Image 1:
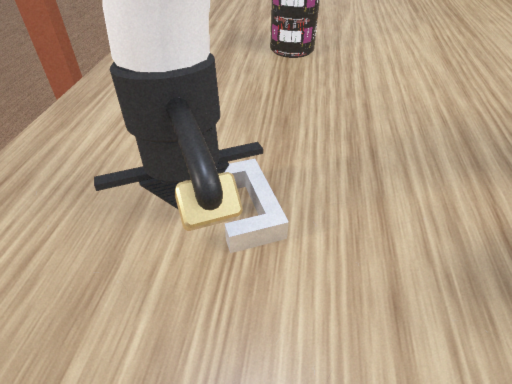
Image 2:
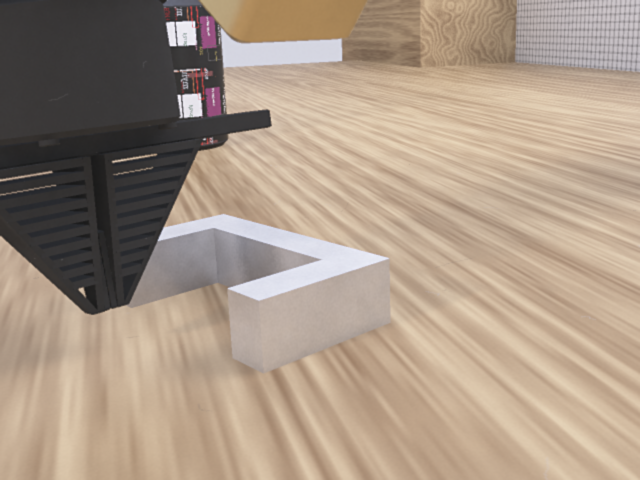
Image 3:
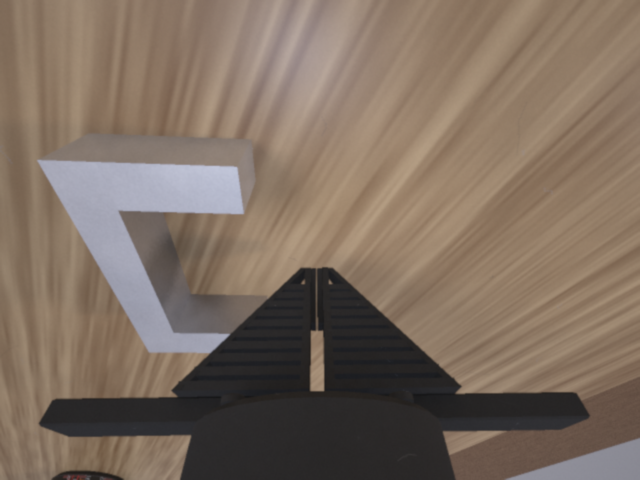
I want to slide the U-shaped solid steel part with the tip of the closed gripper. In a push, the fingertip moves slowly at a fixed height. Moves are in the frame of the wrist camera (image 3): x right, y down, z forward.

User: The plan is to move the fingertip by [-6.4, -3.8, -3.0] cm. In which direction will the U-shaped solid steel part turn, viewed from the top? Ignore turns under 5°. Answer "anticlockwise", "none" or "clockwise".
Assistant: anticlockwise

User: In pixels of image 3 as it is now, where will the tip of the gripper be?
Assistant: [78, 143]

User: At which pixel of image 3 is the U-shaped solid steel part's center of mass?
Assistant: [174, 262]

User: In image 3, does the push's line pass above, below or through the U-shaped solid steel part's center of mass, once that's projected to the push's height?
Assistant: Above it
